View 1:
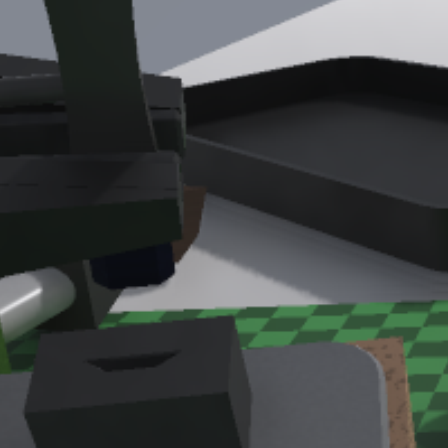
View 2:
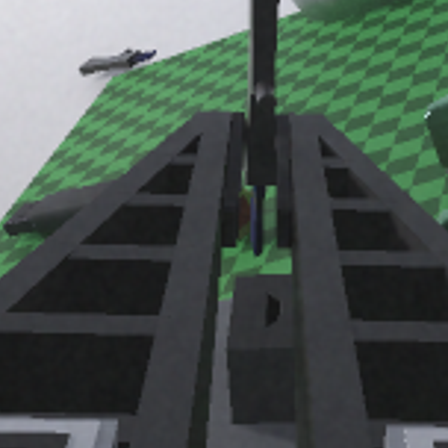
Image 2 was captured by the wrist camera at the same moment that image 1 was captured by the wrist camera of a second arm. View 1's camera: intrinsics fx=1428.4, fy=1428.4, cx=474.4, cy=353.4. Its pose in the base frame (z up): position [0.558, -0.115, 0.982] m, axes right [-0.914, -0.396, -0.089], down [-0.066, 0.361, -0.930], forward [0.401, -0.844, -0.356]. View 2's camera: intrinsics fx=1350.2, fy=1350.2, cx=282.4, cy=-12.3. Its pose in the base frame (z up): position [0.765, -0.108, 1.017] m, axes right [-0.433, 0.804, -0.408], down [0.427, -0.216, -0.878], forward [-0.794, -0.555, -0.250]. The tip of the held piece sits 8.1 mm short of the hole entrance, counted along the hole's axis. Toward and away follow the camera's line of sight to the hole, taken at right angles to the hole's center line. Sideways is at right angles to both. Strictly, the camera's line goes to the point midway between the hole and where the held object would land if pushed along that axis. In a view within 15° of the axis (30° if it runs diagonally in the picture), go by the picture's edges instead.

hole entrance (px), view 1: [131, 362]
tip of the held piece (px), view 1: [135, 283]
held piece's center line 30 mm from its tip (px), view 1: [89, 1]
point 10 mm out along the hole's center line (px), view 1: [107, 280]
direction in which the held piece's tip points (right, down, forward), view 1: [-0.05, 0.69, 0.72]
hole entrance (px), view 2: [273, 309]
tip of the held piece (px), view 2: [256, 247]
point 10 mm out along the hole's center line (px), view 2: [268, 240]
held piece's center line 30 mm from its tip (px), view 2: [262, 24]
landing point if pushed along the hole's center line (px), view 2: [260, 302]
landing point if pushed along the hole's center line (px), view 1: [153, 348]
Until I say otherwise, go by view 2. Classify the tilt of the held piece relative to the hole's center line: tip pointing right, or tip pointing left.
left
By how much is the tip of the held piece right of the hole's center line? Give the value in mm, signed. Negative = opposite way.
-2
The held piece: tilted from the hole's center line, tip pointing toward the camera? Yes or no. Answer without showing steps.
yes
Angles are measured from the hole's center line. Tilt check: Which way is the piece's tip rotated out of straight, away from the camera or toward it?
The tip is rotated 6° toward the camera.
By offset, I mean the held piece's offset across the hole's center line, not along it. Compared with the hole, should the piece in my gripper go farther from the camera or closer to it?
It should go closer to the camera.
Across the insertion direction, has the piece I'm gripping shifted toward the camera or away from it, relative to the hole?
It has shifted away from the camera.
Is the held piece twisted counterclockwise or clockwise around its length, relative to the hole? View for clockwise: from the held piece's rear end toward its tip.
counterclockwise
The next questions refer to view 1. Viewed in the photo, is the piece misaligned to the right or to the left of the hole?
Right
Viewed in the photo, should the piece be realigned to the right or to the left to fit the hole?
Left
